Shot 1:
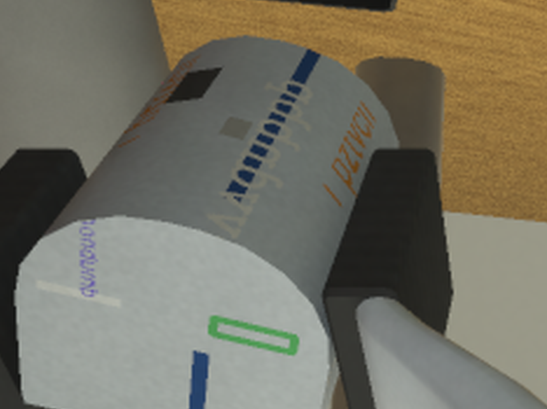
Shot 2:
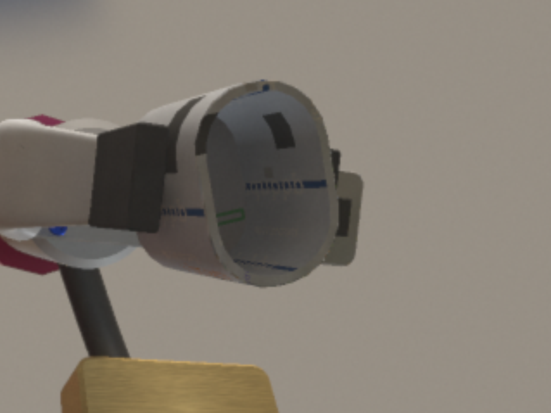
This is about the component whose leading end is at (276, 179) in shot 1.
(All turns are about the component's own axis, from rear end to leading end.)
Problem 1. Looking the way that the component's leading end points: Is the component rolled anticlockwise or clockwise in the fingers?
Clockwise
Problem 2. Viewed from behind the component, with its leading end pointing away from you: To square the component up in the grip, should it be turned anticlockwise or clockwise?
Anticlockwise
